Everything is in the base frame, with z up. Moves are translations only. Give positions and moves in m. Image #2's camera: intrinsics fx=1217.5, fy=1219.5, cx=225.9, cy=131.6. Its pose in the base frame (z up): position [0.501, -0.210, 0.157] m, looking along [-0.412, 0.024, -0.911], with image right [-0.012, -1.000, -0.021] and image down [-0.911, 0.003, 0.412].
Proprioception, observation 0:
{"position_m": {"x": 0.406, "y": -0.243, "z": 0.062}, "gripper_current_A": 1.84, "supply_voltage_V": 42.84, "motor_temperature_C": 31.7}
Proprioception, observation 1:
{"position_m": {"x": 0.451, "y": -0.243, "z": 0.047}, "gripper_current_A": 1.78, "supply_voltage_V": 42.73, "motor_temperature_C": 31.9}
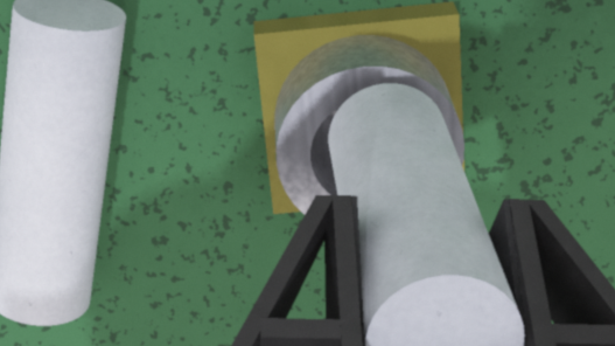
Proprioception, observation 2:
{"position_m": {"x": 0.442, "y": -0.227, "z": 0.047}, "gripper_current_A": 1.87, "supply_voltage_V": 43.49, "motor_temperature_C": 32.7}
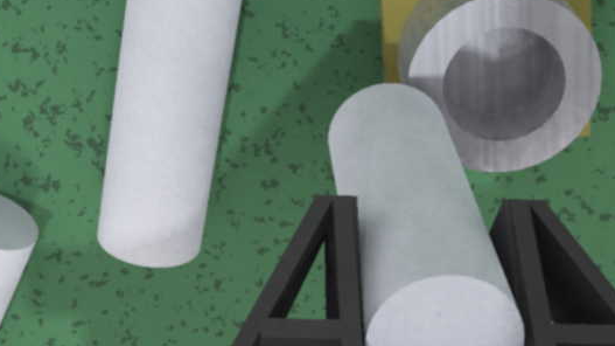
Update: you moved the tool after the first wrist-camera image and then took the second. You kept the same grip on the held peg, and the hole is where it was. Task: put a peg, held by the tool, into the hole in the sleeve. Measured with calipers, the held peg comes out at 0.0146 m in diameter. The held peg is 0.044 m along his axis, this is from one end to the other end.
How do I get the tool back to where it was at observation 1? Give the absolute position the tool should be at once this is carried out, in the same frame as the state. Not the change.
{"x": 0.451, "y": -0.243, "z": 0.047}
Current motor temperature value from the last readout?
32.7 C
